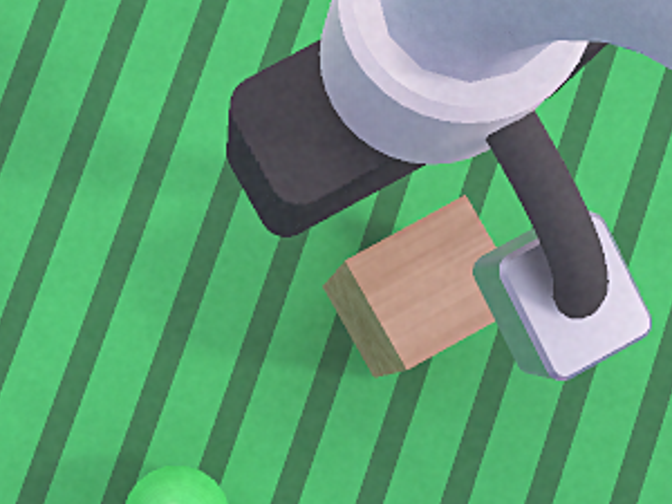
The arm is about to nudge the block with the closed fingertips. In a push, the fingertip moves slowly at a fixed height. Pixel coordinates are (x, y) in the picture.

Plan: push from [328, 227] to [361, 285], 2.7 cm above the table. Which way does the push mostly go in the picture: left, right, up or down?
down

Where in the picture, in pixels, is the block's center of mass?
[416, 293]

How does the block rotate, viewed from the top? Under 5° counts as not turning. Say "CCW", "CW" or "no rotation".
CCW
